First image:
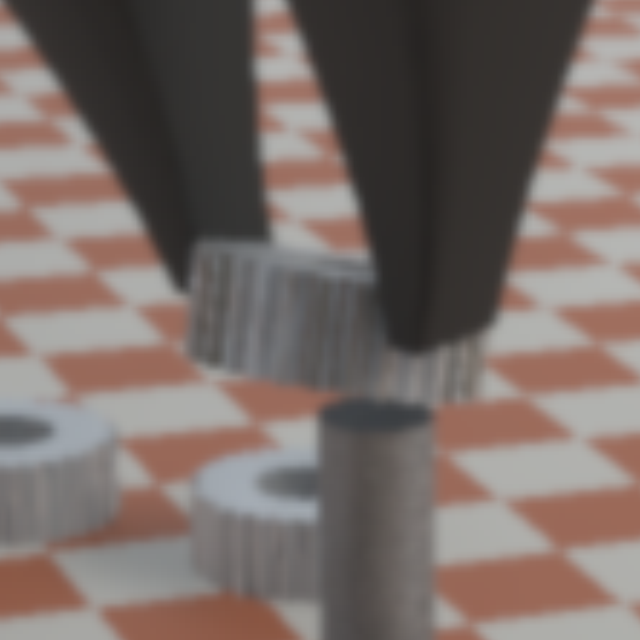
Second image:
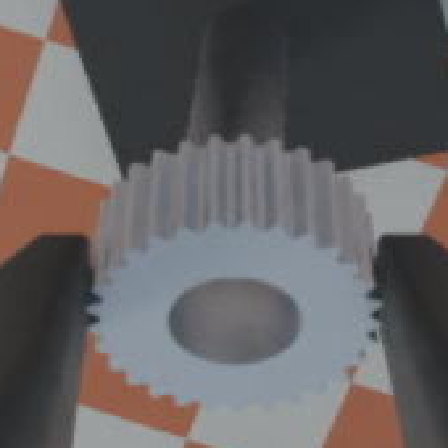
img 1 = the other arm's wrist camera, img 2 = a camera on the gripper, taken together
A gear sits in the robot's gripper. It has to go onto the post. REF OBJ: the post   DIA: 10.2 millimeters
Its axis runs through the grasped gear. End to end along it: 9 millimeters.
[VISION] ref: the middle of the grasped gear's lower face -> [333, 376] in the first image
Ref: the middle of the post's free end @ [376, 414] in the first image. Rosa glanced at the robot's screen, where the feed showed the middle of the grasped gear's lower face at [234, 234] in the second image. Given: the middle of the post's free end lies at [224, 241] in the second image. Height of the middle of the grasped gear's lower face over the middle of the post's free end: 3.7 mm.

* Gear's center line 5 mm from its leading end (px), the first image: [340, 316]
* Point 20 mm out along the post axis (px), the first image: [373, 180]
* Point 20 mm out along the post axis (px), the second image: [207, 400]
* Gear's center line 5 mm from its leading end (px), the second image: [234, 280]
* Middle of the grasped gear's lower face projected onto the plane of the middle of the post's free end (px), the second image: [236, 209]
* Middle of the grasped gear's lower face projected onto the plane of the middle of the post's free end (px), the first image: [333, 418]
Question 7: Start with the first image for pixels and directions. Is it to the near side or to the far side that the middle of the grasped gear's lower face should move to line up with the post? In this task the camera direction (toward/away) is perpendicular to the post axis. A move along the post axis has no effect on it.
Far side
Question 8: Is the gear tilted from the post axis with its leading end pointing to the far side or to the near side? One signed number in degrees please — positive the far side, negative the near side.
-11
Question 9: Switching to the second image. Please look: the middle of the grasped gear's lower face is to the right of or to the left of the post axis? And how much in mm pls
Right, 1 mm
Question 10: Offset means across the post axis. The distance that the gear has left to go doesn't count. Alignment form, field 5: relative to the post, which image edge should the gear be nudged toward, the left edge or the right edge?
Left edge
